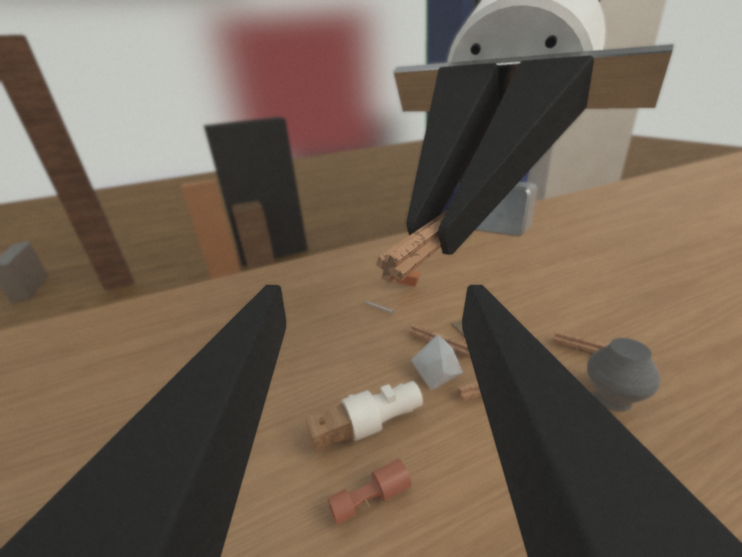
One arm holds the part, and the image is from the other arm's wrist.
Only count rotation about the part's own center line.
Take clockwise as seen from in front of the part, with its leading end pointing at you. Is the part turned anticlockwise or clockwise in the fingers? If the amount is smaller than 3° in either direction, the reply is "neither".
clockwise
